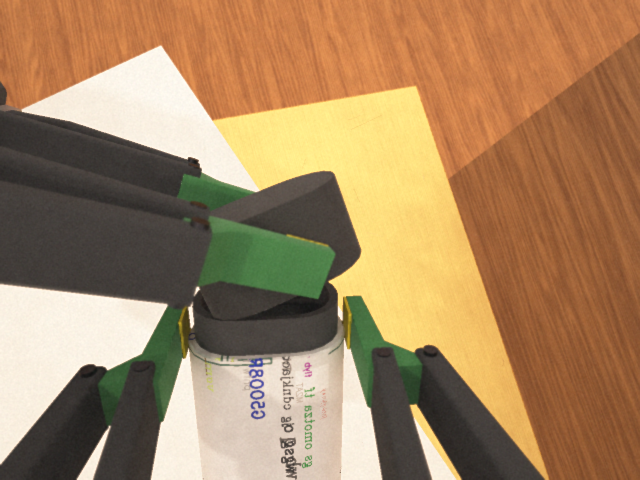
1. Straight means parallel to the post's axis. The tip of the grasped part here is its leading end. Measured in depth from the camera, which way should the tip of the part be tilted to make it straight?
Away from the camera

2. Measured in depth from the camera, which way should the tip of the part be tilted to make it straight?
Away from the camera

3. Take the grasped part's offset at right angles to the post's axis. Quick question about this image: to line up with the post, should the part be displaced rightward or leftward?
It should be displaced leftward.

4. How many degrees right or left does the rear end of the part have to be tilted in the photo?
20° right.

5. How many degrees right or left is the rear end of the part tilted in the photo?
20° left.

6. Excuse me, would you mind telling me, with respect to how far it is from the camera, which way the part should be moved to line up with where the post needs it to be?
Farther from the camera

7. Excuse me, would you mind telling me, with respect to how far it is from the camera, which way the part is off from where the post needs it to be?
Too near the camera

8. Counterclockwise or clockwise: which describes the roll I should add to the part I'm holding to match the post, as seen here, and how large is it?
Clockwise, 10°.

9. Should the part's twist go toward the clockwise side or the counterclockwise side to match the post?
clockwise
